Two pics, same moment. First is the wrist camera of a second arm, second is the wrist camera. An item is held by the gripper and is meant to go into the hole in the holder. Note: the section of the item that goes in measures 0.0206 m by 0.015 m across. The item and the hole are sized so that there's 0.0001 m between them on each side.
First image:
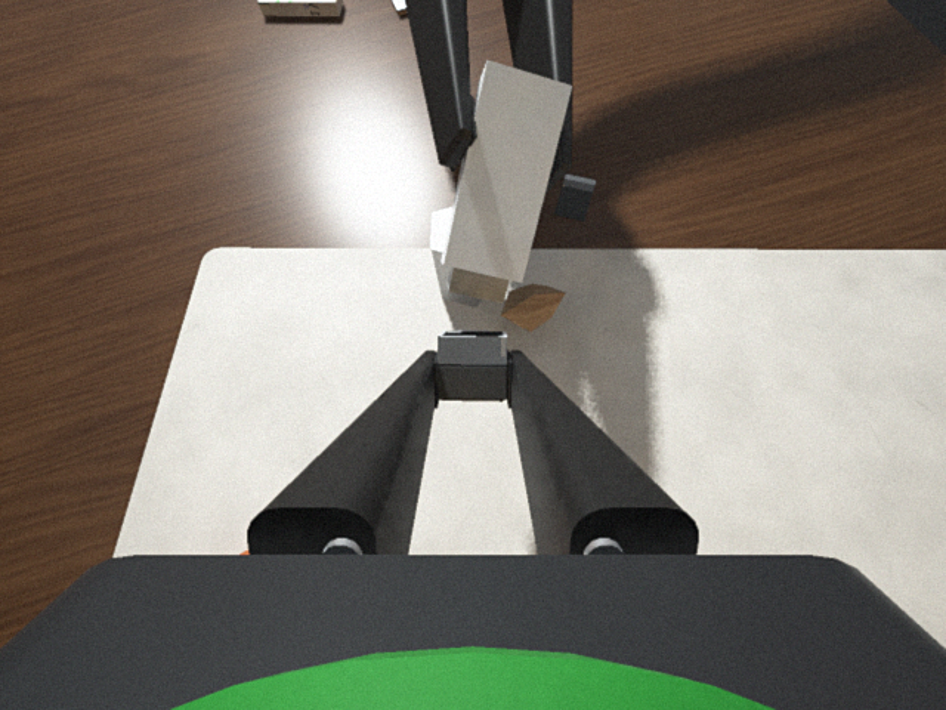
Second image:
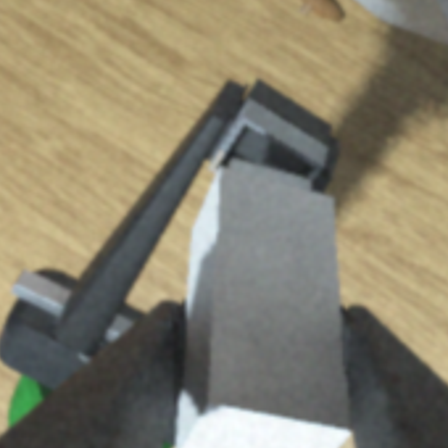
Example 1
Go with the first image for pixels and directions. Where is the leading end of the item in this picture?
[473, 295]

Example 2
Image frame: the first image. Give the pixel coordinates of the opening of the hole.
[473, 333]

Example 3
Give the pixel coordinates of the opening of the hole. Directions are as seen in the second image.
[264, 168]

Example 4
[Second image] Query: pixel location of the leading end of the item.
[261, 189]

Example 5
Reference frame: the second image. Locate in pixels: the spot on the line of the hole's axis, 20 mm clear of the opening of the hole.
[251, 210]

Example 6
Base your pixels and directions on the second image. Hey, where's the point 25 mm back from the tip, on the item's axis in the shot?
[261, 262]

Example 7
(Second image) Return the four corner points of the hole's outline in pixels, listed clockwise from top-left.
[245, 126], [312, 168], [283, 206], [218, 167]

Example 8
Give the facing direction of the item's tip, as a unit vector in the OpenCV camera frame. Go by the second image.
[0.00, -0.78, 0.62]

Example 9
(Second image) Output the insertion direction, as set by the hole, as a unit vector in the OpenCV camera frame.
[0.16, -0.66, 0.73]

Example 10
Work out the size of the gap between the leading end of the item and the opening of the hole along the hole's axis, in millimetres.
14.1

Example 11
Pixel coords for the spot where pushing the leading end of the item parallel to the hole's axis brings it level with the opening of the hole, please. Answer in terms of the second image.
[270, 160]

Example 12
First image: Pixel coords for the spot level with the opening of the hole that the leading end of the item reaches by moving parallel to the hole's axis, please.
[473, 332]

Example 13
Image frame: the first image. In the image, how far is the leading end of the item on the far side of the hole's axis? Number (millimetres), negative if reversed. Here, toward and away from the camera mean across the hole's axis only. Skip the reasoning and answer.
2.9

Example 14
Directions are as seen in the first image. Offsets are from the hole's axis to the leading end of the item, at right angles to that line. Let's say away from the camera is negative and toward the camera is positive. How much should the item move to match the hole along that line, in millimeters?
+2.9 mm

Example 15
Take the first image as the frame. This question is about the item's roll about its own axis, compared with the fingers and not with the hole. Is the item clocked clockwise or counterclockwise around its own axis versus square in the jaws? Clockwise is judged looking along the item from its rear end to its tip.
Clockwise

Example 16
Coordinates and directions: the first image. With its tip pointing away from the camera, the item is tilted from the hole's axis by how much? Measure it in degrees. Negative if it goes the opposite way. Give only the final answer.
4

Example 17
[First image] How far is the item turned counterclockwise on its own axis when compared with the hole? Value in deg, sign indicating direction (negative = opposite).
10

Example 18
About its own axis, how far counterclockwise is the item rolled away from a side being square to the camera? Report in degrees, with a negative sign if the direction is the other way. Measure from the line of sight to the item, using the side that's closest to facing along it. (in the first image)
8

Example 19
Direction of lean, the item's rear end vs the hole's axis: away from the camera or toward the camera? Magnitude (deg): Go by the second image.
7 degrees away

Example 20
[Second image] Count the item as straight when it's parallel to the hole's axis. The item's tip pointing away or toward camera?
toward
